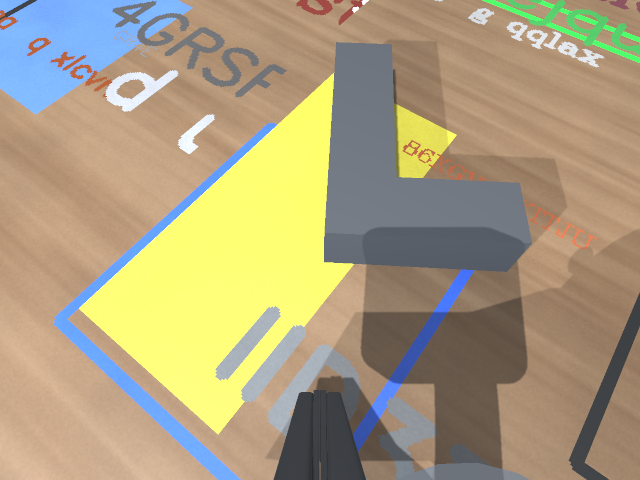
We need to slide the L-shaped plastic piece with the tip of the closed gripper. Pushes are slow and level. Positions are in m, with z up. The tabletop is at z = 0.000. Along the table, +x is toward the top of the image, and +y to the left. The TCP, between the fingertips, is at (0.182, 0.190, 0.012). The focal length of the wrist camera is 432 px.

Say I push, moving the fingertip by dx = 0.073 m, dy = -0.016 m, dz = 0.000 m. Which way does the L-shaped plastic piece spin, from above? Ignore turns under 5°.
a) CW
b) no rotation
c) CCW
a
